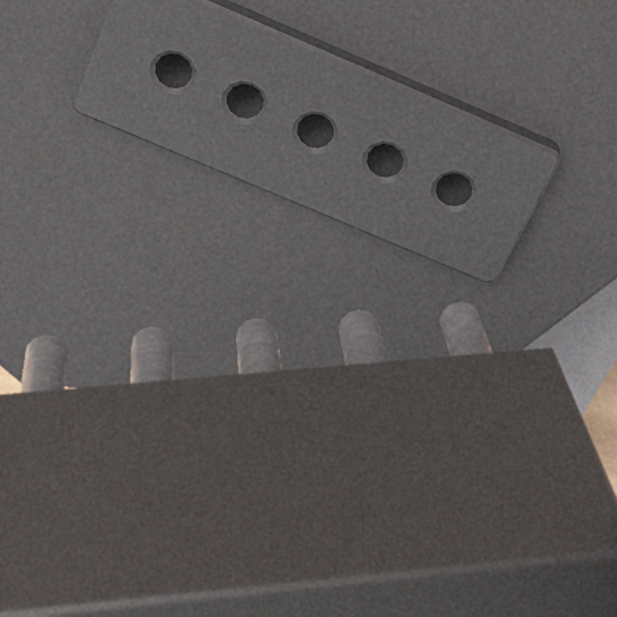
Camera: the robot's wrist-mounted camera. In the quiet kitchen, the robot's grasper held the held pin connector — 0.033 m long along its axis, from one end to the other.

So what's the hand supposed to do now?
Tilt the held pin connector's back end 11° left, pivoting on its leading end. Roll it 24° clockwise, as seen from its back end. Shift the held pin connector 1 mm right and 1 mm away from the camera. Then push it straight in.
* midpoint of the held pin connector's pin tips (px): [256, 335]
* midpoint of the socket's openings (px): [315, 132]
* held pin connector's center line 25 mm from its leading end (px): [280, 556]
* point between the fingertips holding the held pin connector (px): [285, 560]
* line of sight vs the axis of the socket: 24°
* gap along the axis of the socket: 43 mm
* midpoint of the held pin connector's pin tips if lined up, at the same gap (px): [260, 349]
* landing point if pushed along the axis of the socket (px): [312, 122]
